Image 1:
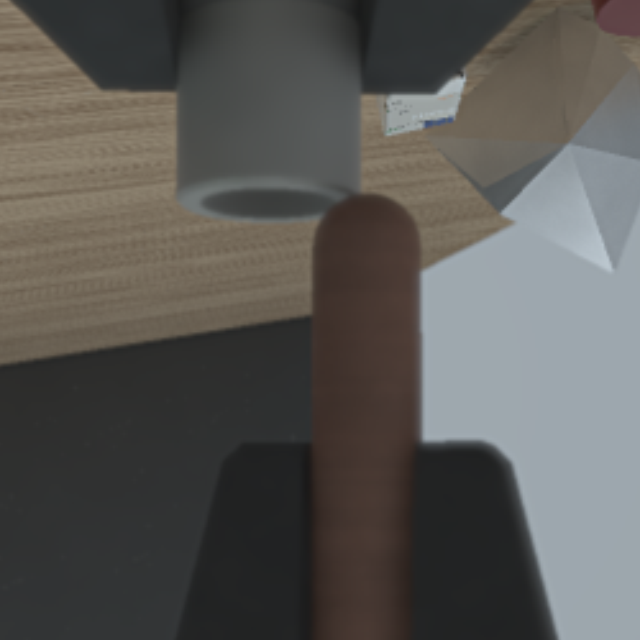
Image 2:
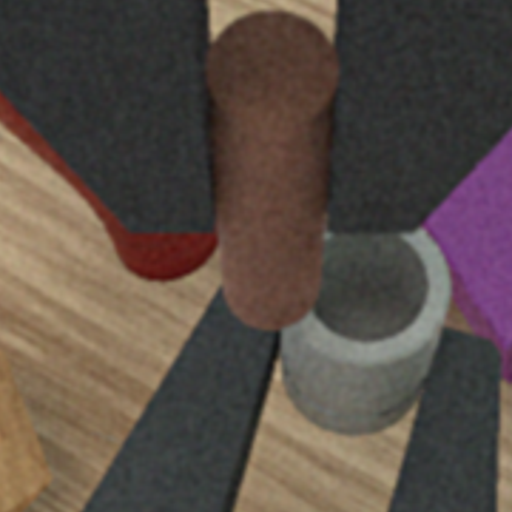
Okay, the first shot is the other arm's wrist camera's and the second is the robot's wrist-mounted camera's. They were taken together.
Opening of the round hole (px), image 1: [268, 204]
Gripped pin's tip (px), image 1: [366, 195]
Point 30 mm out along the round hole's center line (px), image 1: [266, 550]
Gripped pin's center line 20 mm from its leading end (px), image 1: [367, 432]
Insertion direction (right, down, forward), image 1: [0.00, -1.00, 0.09]
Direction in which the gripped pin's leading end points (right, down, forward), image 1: [0.00, -1.00, 0.09]
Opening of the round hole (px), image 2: [366, 283]
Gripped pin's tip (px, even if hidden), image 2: [271, 299]
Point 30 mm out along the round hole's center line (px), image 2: [392, 123]
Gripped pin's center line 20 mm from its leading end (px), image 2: [271, 203]
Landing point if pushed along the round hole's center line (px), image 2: [271, 300]
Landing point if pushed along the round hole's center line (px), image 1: [366, 193]
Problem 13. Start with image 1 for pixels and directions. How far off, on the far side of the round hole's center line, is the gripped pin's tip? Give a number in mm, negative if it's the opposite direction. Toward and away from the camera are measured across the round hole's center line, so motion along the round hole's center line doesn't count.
-4
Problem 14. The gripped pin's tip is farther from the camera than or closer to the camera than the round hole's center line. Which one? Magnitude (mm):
4 mm closer
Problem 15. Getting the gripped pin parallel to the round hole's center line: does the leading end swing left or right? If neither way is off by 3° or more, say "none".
none
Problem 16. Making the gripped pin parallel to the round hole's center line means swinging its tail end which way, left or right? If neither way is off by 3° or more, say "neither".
neither
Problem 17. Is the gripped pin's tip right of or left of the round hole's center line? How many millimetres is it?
8 mm right
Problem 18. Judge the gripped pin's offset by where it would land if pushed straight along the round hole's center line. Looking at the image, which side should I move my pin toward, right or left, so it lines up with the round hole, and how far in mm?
Left, 8 mm
